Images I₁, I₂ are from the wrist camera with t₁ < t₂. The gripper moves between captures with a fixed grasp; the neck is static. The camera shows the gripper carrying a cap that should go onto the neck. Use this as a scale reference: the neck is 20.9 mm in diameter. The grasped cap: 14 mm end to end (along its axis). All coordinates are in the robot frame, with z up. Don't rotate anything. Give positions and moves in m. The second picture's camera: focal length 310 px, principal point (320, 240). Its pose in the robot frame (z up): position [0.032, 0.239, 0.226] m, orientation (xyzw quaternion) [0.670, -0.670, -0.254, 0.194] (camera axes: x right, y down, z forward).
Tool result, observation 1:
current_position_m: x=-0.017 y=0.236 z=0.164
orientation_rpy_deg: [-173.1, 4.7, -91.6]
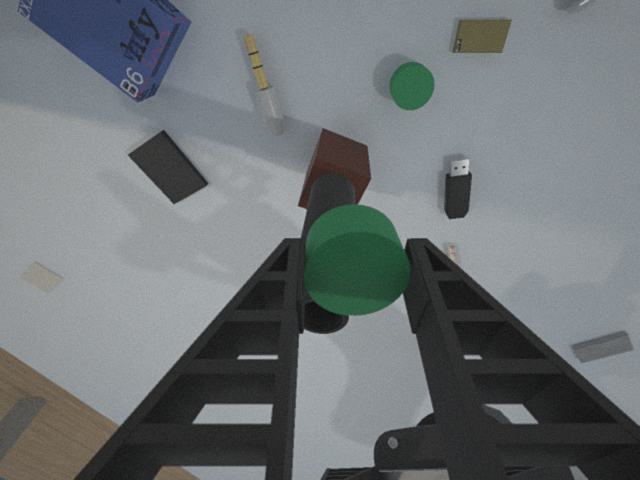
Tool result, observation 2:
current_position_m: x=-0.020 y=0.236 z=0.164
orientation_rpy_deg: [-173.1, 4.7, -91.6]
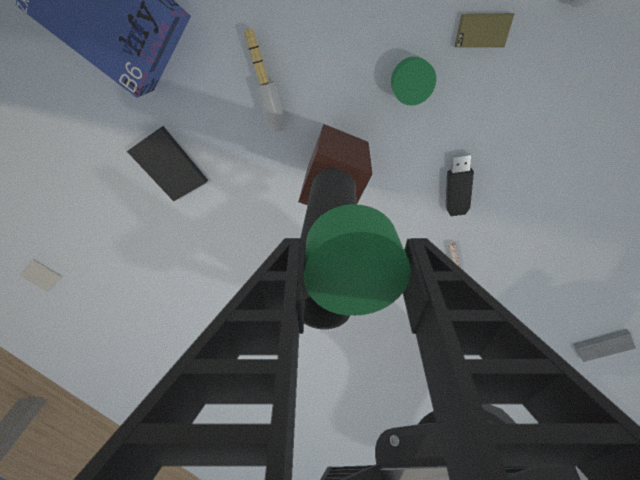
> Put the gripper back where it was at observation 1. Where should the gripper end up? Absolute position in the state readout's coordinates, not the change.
x=-0.017 y=0.236 z=0.164

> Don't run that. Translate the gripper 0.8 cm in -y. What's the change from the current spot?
x=0.000 y=-0.008 z=0.000
